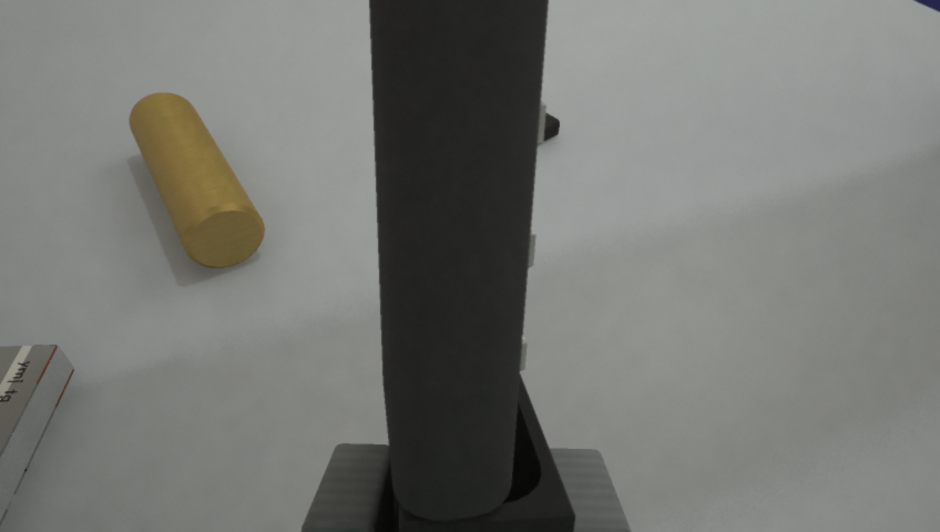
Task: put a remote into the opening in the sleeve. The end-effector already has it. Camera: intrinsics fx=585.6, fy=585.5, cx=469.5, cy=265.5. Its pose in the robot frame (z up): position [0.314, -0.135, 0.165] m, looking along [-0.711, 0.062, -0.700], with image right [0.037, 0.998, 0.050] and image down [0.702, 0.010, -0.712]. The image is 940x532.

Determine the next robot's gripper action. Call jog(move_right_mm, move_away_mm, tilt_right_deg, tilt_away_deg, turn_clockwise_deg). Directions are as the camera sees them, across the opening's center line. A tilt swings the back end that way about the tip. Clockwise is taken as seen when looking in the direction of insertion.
jog(3.9, 4.2, 0, 4, 4)
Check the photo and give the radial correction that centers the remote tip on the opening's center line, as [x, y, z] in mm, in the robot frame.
[-3.6, 4.1, -1.7]
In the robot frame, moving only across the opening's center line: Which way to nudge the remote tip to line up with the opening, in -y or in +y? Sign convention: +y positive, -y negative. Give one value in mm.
4.1
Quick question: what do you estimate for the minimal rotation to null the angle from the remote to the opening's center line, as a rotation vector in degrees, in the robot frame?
[-1, -4, 0]
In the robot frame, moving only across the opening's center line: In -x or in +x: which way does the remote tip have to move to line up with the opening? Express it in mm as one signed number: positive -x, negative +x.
3.6
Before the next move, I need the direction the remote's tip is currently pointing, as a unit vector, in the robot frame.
[0.35, 0.00, -0.94]
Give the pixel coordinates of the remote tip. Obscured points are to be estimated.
(439, 429)
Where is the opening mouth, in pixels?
(469, 418)
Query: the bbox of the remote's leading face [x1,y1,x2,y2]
[390, 367, 500, 518]
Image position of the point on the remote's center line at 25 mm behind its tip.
(441, 251)
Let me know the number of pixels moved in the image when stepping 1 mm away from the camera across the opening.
4.3
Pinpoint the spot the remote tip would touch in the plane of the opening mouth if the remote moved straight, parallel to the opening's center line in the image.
(439, 436)
